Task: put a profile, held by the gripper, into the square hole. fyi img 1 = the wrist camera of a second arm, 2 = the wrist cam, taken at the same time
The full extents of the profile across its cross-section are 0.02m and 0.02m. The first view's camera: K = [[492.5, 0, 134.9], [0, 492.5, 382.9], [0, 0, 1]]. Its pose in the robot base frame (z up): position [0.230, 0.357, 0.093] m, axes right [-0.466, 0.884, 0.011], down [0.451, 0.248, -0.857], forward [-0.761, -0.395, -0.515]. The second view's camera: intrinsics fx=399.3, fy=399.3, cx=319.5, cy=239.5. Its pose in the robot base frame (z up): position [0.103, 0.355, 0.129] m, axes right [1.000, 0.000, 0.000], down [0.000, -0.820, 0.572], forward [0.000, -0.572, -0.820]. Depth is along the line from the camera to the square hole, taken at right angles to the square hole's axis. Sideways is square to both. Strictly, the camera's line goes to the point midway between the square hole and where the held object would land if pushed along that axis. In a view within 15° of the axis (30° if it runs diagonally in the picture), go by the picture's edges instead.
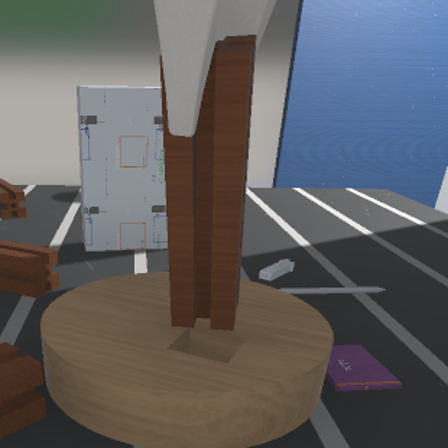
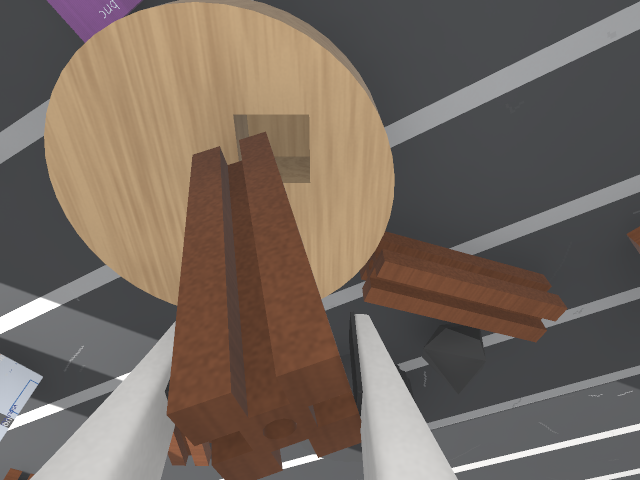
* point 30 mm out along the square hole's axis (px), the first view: (216, 252)
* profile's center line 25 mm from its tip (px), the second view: (249, 223)
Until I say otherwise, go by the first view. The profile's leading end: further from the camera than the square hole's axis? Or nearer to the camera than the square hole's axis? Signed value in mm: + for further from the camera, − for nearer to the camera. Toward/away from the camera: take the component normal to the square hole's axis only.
9
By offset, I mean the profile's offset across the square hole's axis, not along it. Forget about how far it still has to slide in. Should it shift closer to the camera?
Yes
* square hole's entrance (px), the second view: (273, 150)
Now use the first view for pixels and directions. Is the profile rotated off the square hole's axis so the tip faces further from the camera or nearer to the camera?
further
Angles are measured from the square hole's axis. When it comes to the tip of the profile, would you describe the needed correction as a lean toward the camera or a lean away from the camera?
Toward
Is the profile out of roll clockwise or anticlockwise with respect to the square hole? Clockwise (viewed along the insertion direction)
anticlockwise
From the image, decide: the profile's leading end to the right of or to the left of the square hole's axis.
left
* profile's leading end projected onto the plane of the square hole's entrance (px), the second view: (246, 164)
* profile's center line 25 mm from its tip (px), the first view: (207, 241)
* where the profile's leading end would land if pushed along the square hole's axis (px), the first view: (204, 331)
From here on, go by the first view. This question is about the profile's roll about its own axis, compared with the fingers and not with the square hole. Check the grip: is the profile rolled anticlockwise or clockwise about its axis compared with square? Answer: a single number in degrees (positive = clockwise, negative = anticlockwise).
-14
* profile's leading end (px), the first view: (206, 310)
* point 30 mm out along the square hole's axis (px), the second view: (260, 202)
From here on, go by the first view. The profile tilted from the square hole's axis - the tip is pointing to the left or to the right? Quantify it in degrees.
4° right
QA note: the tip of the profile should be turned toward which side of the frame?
Left
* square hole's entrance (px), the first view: (207, 343)
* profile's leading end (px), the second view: (242, 176)
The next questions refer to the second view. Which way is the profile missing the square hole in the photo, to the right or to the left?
It's missing it to the left.
